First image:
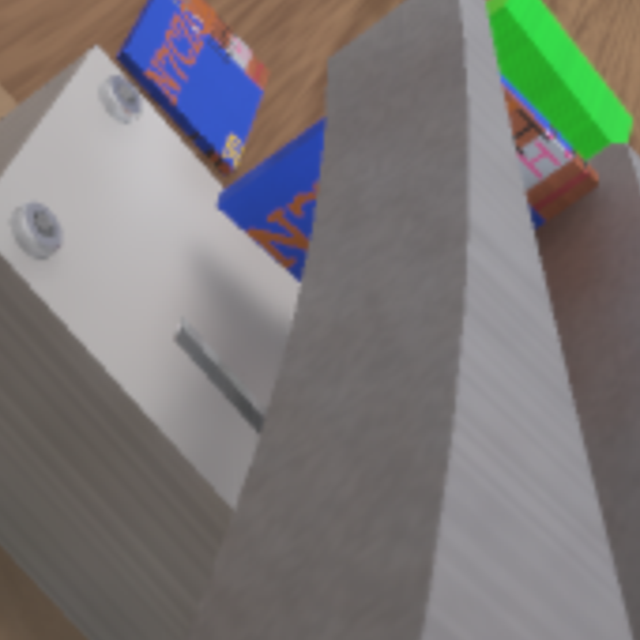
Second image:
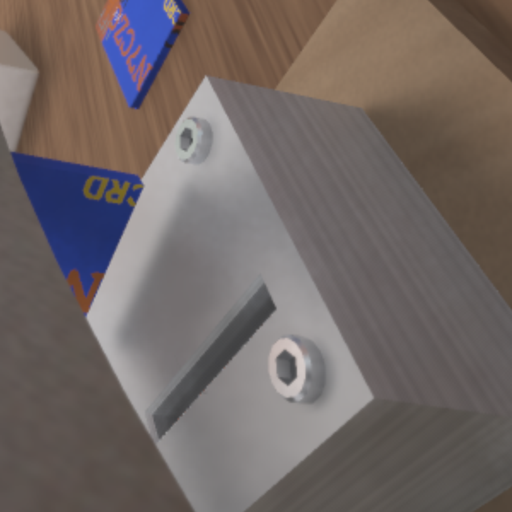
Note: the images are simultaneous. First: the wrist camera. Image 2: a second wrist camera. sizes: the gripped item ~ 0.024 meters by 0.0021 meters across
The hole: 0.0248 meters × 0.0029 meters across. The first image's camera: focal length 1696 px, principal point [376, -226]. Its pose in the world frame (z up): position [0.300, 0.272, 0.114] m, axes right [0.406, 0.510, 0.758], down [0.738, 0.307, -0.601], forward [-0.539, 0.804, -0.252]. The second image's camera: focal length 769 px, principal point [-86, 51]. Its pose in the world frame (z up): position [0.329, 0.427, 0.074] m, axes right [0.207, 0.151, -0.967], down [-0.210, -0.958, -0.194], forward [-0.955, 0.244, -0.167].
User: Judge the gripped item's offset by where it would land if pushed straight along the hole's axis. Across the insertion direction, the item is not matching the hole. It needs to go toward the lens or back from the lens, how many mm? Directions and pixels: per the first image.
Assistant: Toward the lens, 14 mm.
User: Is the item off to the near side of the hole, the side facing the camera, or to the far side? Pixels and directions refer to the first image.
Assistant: far
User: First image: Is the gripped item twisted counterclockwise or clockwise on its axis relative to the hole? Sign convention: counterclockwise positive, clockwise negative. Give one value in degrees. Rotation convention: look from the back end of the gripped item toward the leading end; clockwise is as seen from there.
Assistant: 12
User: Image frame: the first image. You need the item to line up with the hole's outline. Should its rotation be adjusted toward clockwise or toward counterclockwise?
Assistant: It should be adjusted toward clockwise.
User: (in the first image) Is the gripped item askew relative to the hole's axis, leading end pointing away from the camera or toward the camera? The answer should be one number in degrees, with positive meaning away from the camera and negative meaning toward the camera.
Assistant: 0
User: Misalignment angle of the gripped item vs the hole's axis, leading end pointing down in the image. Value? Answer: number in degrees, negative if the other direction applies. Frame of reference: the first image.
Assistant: 0
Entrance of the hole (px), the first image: [263, 422]
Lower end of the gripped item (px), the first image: [292, 270]
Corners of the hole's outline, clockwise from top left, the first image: [184, 322], [347, 503], [342, 523], [177, 339]
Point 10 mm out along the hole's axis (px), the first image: [340, 370]
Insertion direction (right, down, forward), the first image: [-0.76, 0.60, 0.25]
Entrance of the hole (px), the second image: [203, 366]
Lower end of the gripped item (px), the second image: [107, 260]
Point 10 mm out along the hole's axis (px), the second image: [113, 354]
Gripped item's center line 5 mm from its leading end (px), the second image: [69, 254]
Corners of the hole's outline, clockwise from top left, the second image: [259, 281], [271, 307], [154, 439], [147, 414]
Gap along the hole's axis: 4 mm
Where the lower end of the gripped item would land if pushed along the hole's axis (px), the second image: [140, 265]
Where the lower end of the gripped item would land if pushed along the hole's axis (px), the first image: [261, 292]
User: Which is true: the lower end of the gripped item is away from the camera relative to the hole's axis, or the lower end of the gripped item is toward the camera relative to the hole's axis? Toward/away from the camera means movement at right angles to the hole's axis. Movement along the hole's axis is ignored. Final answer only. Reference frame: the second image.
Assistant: Away
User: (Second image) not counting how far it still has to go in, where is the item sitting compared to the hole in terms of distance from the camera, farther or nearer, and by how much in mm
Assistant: farther, 14 mm
